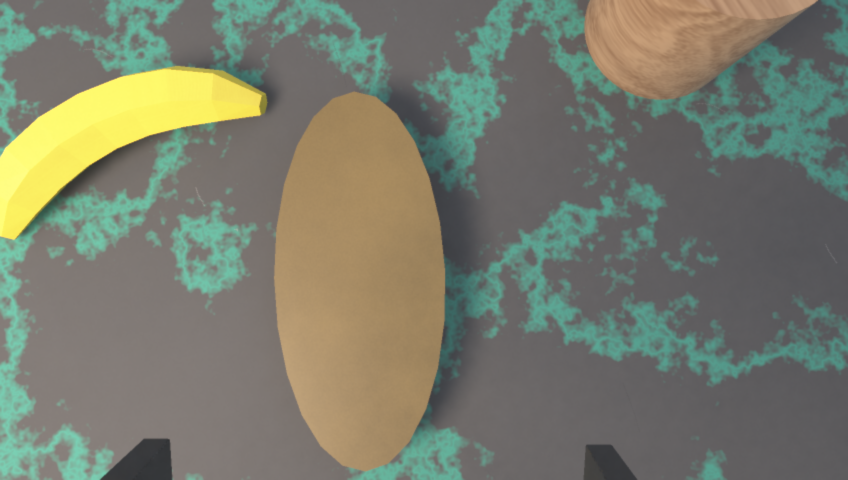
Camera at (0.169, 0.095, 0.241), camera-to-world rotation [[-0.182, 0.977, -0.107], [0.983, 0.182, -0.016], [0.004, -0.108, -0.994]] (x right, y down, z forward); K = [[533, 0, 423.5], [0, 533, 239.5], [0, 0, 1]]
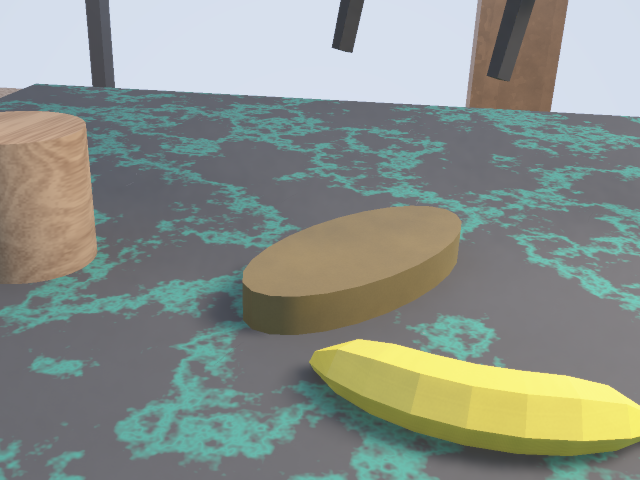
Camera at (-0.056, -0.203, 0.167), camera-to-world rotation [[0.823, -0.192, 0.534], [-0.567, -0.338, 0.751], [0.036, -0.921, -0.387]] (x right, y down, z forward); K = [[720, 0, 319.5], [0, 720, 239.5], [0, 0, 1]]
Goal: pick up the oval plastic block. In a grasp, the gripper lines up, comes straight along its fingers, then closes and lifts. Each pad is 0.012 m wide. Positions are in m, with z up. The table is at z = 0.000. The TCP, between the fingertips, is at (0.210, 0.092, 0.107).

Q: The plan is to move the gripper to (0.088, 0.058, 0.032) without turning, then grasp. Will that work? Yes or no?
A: No
